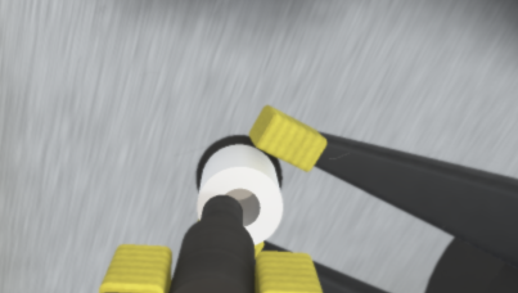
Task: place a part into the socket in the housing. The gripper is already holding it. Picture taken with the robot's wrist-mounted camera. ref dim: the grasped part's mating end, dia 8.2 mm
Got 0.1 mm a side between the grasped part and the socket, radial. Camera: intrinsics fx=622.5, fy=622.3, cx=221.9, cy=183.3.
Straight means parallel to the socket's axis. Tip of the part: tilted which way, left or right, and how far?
1.7° to the right
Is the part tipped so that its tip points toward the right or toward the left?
Its tip points toward the right.
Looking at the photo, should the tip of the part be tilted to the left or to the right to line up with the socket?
To the left.
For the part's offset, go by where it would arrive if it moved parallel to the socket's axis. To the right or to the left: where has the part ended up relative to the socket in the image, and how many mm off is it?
To the left, 3.5 mm
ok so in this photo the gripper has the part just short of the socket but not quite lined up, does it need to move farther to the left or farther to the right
farther to the right
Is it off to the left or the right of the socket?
left
